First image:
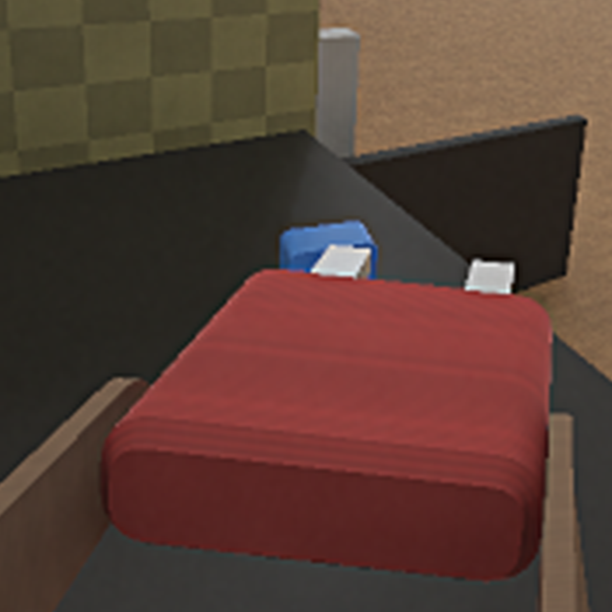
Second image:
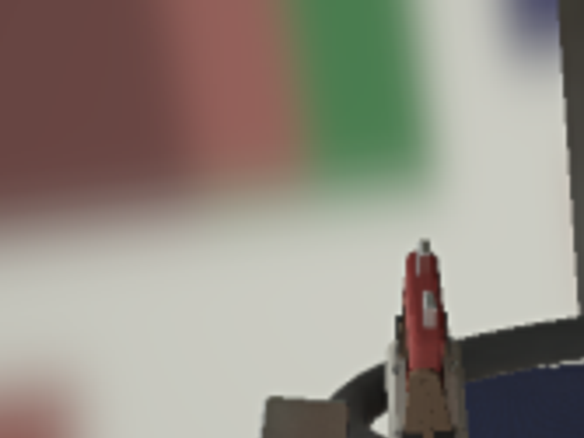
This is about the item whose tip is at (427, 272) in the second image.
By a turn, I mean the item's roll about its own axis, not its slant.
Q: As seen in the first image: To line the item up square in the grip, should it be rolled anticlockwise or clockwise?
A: anticlockwise
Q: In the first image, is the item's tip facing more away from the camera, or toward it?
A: away
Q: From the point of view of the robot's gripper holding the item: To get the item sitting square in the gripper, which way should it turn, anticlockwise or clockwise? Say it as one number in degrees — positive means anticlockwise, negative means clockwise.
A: 2
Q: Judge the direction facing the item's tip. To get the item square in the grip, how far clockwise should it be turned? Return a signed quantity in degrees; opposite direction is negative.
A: 2
